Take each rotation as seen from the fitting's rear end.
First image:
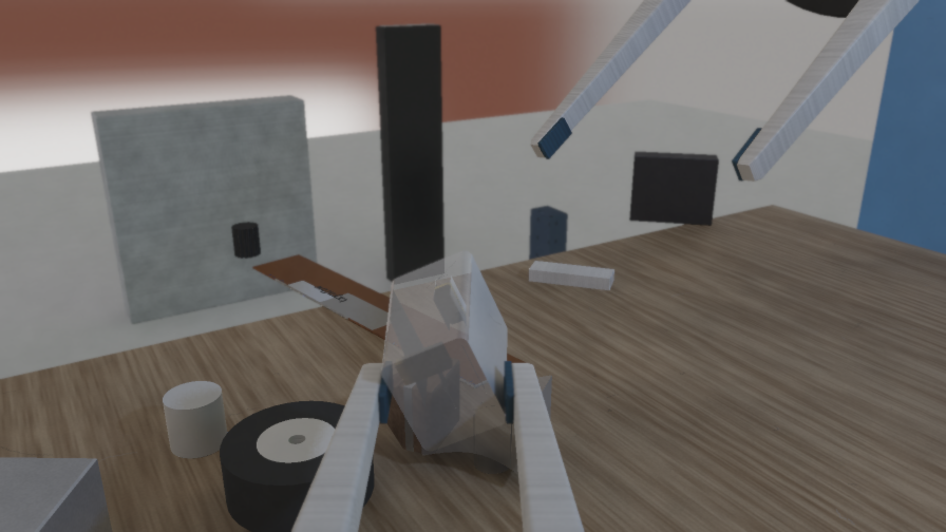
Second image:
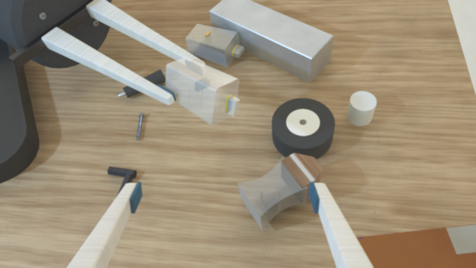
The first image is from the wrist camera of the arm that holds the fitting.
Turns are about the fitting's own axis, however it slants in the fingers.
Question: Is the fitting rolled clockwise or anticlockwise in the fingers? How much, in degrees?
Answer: anticlockwise, 24 deg
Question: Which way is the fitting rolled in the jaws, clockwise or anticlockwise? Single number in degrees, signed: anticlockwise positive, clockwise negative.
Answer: 24
